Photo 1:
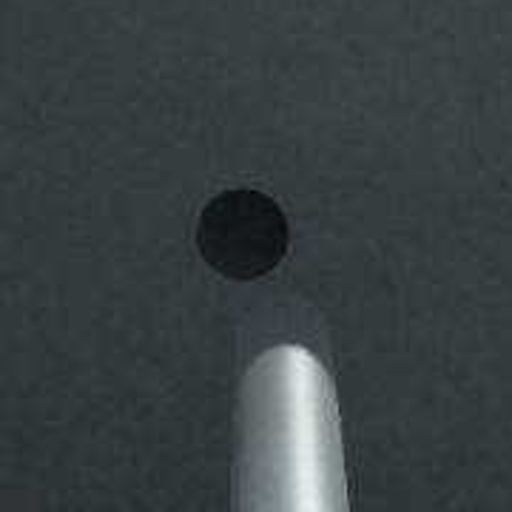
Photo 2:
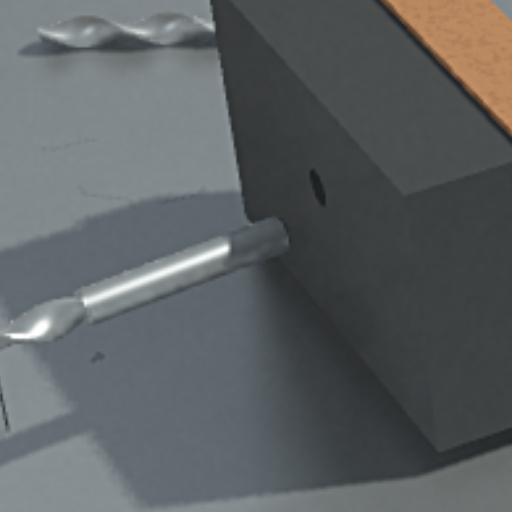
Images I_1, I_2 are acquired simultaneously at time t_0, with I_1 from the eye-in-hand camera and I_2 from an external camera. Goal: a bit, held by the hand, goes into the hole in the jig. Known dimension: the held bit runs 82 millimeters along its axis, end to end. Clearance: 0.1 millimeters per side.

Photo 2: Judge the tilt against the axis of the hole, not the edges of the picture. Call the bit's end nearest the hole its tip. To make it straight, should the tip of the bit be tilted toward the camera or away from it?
The tip should be tilted 5° toward the camera.
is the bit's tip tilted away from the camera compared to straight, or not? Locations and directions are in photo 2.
yes
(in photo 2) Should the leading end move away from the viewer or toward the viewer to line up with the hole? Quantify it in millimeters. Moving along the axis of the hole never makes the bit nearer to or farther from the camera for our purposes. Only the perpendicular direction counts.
Away, 0.9 mm
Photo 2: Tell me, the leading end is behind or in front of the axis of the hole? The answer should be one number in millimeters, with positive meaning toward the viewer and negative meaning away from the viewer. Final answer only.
+0.9
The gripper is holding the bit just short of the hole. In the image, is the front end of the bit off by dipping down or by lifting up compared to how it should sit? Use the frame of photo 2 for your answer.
up
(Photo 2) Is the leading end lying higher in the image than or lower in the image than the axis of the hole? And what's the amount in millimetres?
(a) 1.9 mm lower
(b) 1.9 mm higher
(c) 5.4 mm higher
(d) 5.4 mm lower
d
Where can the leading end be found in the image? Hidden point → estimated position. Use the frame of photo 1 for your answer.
(282, 336)
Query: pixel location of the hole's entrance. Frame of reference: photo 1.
(242, 234)
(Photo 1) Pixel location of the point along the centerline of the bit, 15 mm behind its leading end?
(286, 429)
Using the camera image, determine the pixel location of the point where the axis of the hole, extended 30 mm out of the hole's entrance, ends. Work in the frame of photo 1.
(183, 407)
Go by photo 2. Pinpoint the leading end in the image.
(283, 232)
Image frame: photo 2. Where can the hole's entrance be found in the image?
(317, 187)
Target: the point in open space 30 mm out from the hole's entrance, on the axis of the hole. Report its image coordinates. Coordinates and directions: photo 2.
(148, 240)
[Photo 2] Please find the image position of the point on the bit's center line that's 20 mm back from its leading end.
(175, 273)
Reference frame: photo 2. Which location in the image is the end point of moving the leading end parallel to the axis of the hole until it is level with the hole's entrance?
(329, 218)
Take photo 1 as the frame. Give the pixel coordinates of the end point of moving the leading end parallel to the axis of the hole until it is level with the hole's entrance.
(293, 292)
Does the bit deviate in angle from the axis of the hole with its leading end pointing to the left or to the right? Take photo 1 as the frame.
Left
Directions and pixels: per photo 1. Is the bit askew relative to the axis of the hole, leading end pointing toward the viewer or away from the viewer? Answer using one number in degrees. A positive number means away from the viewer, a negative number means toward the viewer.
+2
